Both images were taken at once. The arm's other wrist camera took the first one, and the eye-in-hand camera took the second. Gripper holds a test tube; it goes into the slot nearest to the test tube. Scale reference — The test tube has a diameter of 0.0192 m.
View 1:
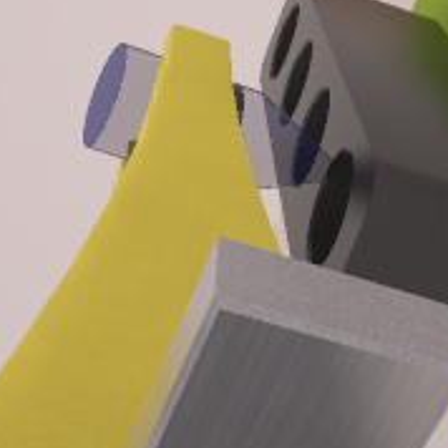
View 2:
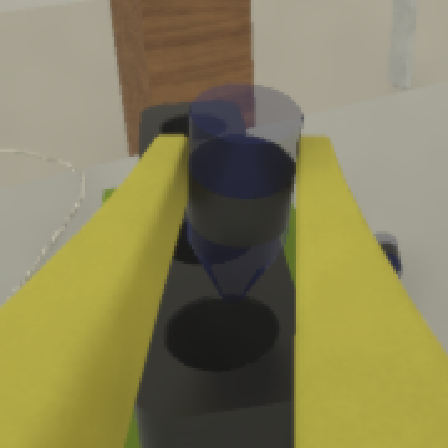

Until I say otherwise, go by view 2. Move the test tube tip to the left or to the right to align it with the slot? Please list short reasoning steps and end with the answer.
Tip at (232, 294), slot at (221, 329)
Gap along the axis ≈ 0.6 mm
Pushed straight in, it lands at (232, 296)
Its miss has a component of 12.3 px to the right
Scale that way ≈ 5.0 px/mm
Offset = 12.3 / 5.0 = 2.5 mm
Final answer: left
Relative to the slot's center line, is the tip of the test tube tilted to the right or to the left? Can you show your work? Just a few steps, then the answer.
Tip at (232, 294)
30 mm back along its center line: (241, 180)
If it were straight, that would be at (224, 165)
The difference has a component of 15.4 px to the right
At about 5.45 px/mm, that's 15.4 / 5.45 = 2.8 mm
Its back end leans asin(2.8 / 30) = 5° that way, so its tip points to the left
Final answer: left
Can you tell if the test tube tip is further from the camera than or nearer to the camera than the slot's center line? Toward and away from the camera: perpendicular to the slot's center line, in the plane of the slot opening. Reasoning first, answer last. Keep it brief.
View 2: tip at (232, 294), slot at (221, 329)
View 1: tip at (325, 169), slot at (329, 208)
Let g be the gap along the axis, d the offset away from view 2's camera, and s the offset to the right in view 2
s ≈ 2.5 mm
In view 2 it looks 7.0 mm out along the axis: 0.76 g + 0.65 d - 0.01 s = 7.0
In view 1 it looks 2.6 mm out along the axis: 0.97 g + 0.23 d - 0.12 s = 2.6
Solving: g = 0.6 mm, d = 10.1 mm
Final answer: further
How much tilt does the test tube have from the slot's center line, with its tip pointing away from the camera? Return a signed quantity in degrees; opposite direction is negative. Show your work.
Tip at (232, 294)
30 mm back along its center line: (241, 180)
If it were straight, that would be at (224, 165)
The difference has a component of 12.7 px nearer to the camera
At about 2.52 px/mm, that's 12.7 / 2.52 = 5.0 mm
Its back end leans asin(5.0 / 30) = 10° that way, so its tip points further from the camera
Final answer: 10
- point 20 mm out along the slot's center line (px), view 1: (223, 175)
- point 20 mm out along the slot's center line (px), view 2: (216, 243)
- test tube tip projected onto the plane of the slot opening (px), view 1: (328, 170)
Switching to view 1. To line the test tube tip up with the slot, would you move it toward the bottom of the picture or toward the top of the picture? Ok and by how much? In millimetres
down, 6.5 mm
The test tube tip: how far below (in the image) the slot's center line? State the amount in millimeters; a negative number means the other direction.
-6.5
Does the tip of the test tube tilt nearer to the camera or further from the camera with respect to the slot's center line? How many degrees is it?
further, 11 degrees
